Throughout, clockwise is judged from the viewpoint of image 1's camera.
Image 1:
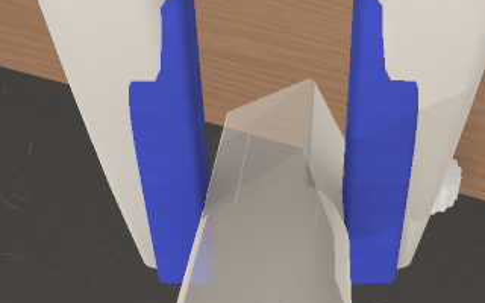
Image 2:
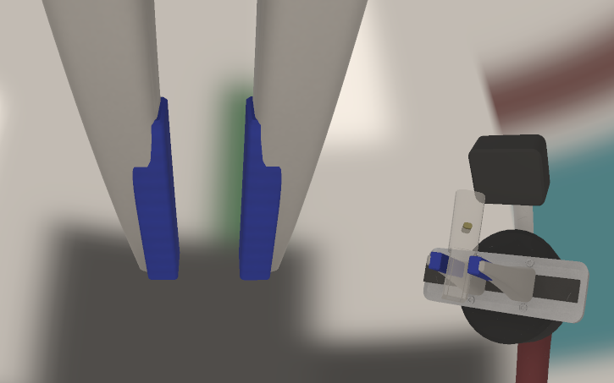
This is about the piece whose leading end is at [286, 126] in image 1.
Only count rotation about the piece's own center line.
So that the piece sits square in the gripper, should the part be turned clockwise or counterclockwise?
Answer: Clockwise
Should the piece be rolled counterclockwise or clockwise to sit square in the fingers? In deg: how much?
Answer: Clockwise, 26°
